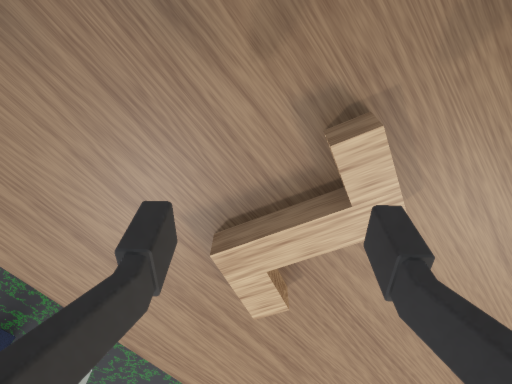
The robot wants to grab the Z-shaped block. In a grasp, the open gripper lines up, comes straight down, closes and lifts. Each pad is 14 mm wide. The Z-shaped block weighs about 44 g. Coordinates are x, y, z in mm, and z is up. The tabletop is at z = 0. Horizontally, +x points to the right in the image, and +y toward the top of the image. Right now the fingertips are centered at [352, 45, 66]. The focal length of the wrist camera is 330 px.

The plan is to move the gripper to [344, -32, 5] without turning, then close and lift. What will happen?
It's held firmly, and lifts cleanly.

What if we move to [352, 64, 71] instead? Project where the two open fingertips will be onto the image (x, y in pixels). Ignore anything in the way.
[162, 178] and [383, 182]

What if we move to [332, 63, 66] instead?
[100, 172] and [309, 175]
